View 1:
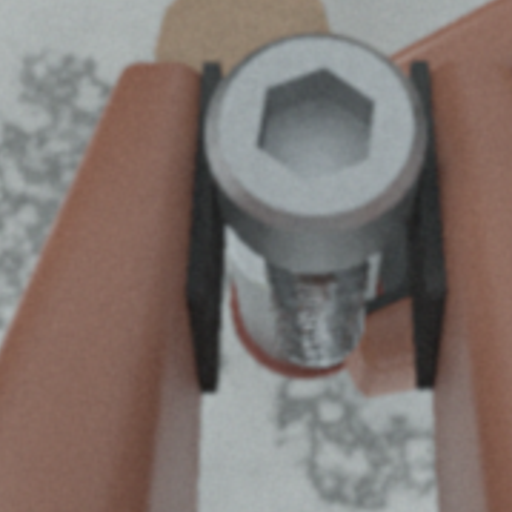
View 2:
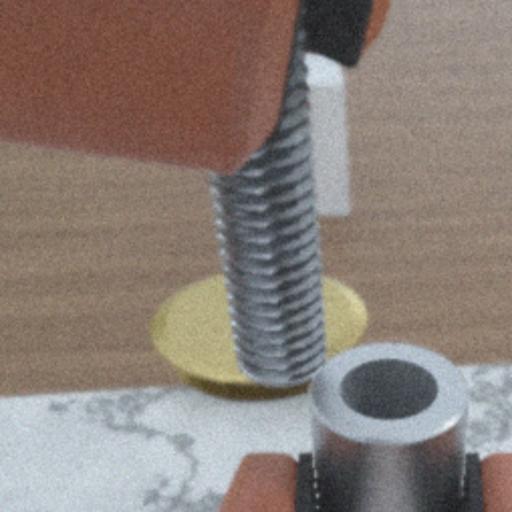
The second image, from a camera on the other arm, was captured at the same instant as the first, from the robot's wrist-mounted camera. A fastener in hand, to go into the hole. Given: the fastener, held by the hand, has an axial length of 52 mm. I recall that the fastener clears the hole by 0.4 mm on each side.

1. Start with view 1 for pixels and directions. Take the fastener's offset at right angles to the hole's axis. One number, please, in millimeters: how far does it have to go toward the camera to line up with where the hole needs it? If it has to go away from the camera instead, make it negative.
-12 mm
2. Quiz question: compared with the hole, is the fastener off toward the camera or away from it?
Toward it
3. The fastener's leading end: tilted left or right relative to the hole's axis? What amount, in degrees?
0 degrees
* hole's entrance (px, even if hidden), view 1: (304, 222)
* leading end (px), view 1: (317, 322)
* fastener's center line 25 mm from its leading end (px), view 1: (316, 246)
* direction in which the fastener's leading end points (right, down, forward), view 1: [-0.04, 0.44, 0.90]
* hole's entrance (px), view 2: (389, 388)
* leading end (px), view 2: (282, 361)
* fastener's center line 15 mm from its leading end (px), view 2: (268, 234)
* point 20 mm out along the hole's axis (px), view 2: (387, 216)
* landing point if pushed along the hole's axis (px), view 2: (284, 372)
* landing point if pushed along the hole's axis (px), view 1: (317, 326)
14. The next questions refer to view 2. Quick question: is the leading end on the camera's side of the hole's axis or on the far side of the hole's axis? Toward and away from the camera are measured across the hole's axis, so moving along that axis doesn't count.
far side
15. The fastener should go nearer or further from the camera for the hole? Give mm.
Nearer, 4 mm.
